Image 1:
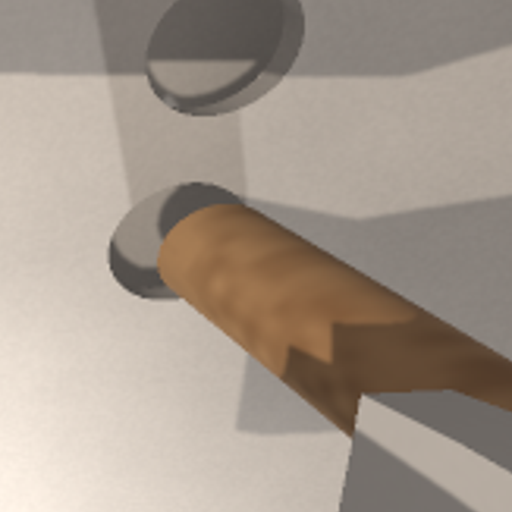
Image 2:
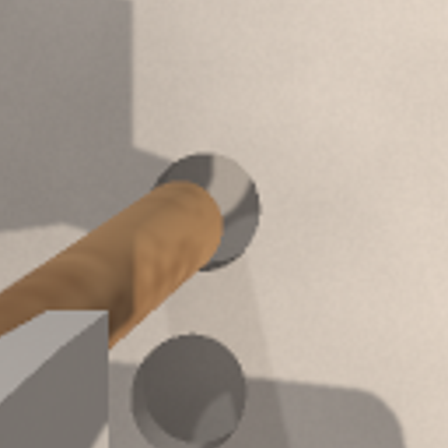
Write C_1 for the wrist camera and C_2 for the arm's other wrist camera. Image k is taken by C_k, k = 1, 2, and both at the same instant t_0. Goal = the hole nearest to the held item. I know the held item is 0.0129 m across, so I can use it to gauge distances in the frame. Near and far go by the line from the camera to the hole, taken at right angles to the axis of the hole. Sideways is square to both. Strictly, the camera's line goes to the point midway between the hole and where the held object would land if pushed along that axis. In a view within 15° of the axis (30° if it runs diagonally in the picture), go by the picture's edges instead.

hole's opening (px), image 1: (178, 243)
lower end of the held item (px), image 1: (214, 251)
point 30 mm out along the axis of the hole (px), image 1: (407, 410)
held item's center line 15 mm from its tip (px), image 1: (319, 325)
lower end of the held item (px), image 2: (177, 228)
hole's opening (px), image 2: (203, 212)
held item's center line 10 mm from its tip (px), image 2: (132, 263)
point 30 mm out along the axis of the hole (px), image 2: (52, 330)
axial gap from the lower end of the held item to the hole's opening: 0.4 cm
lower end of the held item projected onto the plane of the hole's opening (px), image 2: (191, 217)
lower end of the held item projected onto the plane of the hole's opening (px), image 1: (194, 237)
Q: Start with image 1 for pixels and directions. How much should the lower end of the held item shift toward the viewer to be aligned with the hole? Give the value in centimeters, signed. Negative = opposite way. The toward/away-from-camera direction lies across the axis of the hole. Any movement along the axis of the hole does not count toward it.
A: 0.1
